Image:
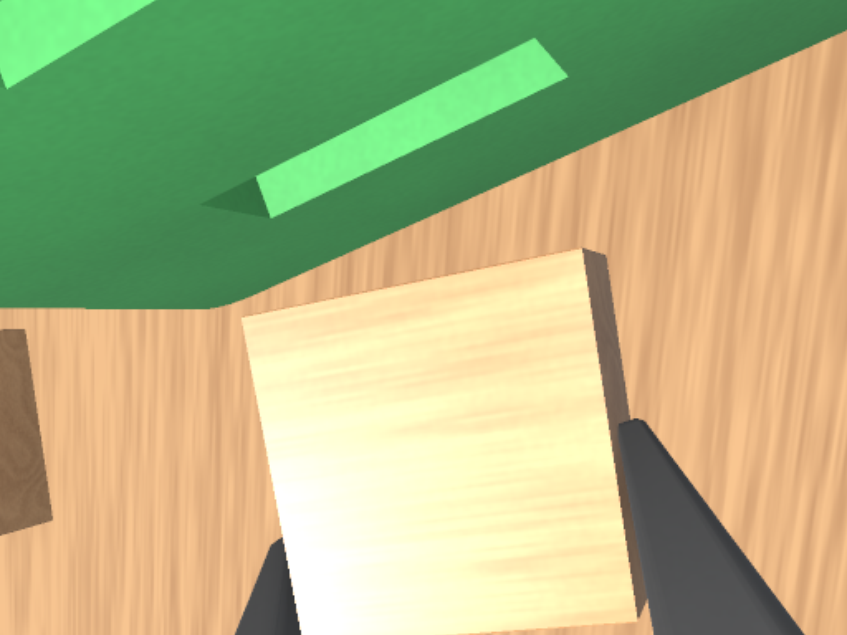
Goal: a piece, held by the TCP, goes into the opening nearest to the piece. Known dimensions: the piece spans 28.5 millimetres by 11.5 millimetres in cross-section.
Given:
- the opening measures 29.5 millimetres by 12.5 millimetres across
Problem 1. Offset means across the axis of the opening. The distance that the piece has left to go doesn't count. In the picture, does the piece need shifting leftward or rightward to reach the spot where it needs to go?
It needs shifting rightward.
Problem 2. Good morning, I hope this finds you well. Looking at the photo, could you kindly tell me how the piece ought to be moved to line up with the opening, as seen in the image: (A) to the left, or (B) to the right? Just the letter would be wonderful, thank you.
B
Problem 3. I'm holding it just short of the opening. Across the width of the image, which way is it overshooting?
To the left.
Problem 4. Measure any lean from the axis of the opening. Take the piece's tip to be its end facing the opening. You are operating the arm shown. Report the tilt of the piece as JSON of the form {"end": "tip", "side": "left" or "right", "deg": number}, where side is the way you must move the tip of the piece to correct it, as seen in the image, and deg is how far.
{"end": "tip", "side": "left", "deg": 10}
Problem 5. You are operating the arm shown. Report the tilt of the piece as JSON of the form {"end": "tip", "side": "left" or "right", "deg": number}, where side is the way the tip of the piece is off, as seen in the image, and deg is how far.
{"end": "tip", "side": "right", "deg": 10}
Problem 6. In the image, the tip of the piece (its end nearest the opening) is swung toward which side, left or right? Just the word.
right
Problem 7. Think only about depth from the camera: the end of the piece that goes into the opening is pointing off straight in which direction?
Toward the camera
